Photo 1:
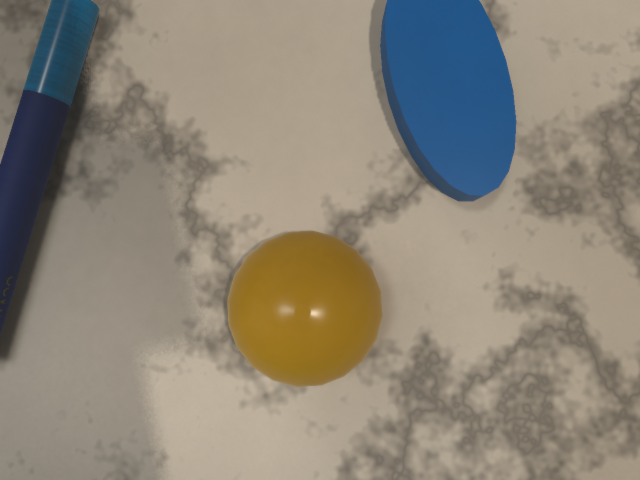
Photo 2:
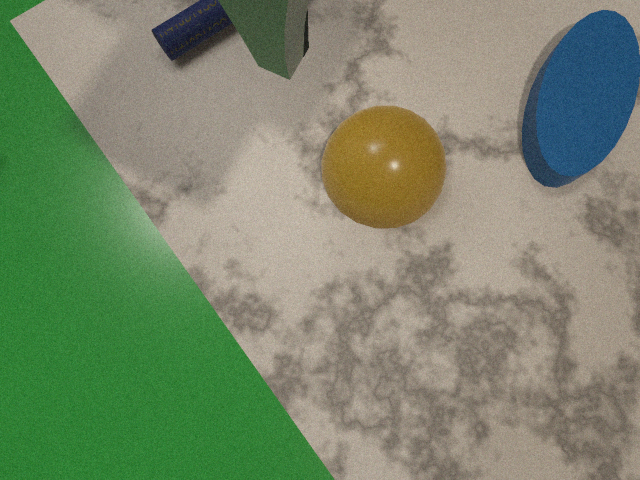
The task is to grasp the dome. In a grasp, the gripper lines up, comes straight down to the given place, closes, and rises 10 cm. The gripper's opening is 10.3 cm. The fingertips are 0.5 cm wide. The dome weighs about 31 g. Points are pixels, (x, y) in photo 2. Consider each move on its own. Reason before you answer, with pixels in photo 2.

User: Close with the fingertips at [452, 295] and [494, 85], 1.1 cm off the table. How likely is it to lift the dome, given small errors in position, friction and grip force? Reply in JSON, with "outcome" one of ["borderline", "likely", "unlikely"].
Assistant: Way in: clear.
Between the pads: nothing. They close 1.2 cm to the side of it.
Answer: {"outcome": "unlikely"}

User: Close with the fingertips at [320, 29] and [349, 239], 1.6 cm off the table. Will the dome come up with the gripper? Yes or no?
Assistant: Way in: clear.
The fingers overlap it by 0.5 cm from their tips.
They only catch its edge, so the first finger pushes it aside.
Answer: No
